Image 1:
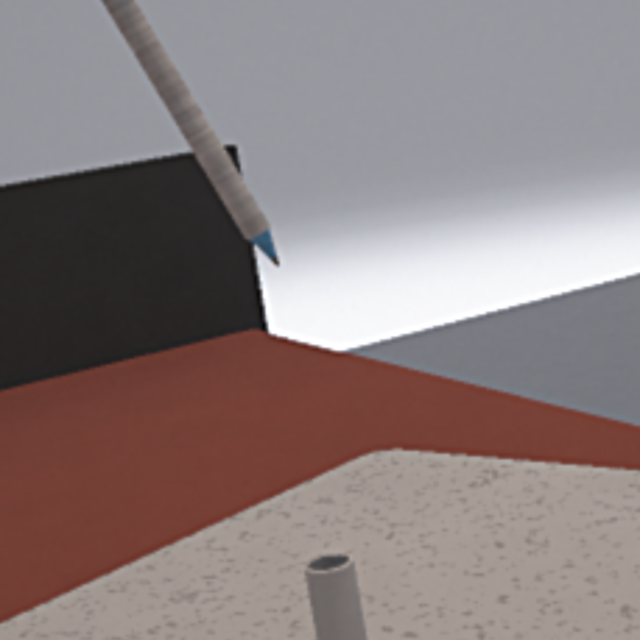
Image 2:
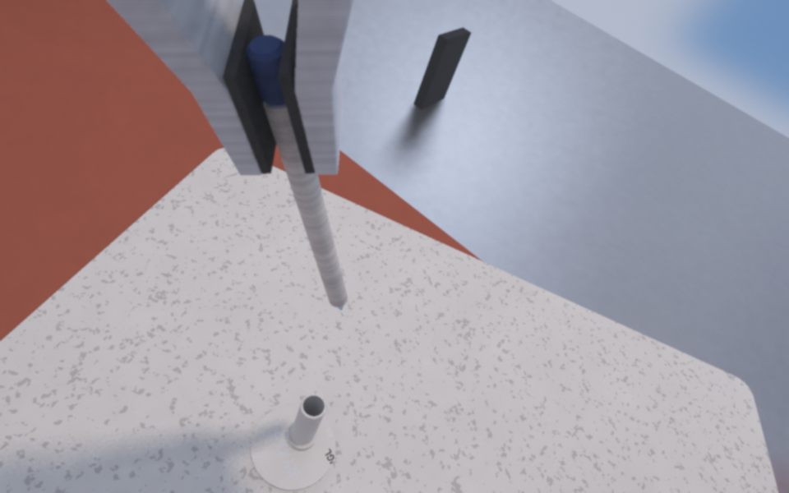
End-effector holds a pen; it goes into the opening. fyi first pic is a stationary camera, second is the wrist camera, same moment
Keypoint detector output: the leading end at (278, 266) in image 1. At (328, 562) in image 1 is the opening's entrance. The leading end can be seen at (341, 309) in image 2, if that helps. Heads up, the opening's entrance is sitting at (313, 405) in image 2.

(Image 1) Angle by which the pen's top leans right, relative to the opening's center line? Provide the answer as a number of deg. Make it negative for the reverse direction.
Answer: -21
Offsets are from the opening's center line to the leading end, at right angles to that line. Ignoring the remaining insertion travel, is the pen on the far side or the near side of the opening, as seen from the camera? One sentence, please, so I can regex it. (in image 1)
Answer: It is on the far side.
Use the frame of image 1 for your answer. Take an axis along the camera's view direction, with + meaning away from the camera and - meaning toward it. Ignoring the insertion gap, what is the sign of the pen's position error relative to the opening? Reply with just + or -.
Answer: +
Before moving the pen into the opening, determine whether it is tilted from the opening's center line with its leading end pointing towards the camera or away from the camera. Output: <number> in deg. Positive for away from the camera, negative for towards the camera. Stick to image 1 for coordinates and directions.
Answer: 2
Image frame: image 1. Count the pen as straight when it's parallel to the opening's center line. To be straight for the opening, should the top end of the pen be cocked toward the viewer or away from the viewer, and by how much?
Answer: Away from the viewer, 2°
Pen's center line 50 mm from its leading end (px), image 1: (185, 111)
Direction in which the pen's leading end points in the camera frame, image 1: [0.48, 0.84, 0.23]
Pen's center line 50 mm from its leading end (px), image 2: (324, 250)
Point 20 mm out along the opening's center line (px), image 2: (319, 390)
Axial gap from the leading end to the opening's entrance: 86.8 mm
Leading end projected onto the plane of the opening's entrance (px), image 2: (309, 394)
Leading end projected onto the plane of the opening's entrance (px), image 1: (328, 554)
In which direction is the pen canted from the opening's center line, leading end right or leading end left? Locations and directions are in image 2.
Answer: Right
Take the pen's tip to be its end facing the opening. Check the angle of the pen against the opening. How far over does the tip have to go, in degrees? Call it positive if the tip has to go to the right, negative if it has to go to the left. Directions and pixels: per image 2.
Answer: -14°
